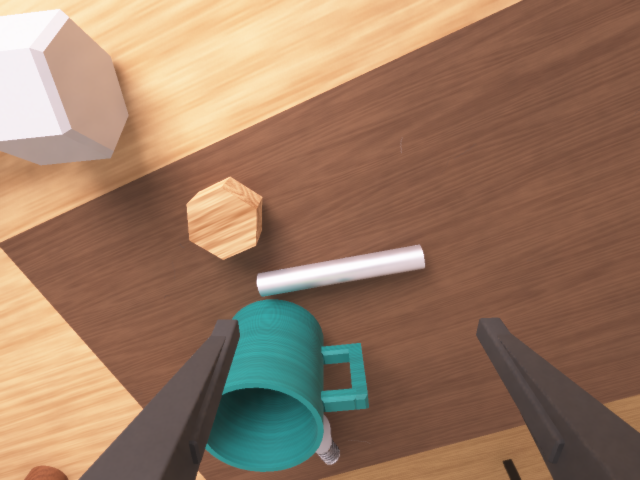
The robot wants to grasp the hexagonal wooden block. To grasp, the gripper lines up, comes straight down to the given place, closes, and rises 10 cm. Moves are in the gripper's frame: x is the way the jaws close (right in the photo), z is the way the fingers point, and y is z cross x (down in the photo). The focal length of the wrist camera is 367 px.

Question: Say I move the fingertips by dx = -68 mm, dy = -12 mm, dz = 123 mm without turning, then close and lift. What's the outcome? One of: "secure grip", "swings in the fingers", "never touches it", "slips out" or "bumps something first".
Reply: slips out
